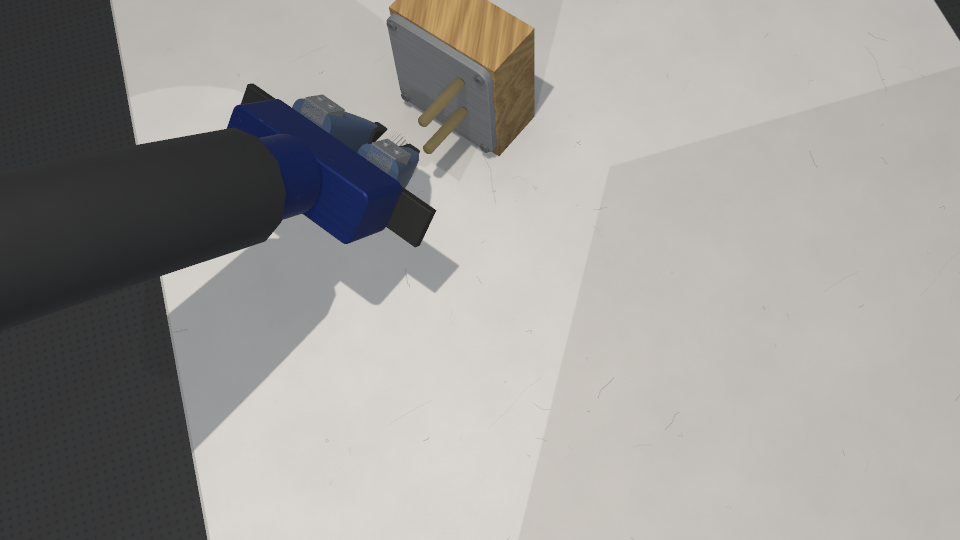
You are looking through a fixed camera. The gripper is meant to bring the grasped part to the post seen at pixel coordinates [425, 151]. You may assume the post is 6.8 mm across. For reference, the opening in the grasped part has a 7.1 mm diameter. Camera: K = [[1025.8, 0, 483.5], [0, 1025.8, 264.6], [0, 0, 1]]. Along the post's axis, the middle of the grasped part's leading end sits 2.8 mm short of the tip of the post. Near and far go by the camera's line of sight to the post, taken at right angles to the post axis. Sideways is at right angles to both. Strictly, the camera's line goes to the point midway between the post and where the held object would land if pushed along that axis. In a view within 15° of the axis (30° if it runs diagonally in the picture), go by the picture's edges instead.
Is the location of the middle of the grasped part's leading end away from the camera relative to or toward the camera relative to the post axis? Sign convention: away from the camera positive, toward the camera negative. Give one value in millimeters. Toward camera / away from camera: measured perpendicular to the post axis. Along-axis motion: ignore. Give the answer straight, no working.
8.7
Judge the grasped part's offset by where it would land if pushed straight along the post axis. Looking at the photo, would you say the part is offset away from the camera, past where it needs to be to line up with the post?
Yes
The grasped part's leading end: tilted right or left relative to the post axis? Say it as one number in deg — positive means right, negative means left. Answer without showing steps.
1
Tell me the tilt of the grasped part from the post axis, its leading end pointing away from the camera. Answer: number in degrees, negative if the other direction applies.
2
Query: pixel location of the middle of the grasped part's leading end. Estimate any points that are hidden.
(398, 138)
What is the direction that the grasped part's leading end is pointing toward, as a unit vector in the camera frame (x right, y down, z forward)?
[0.62, -0.70, 0.35]
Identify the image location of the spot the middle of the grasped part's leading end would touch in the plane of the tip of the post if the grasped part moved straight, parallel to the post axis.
(401, 135)
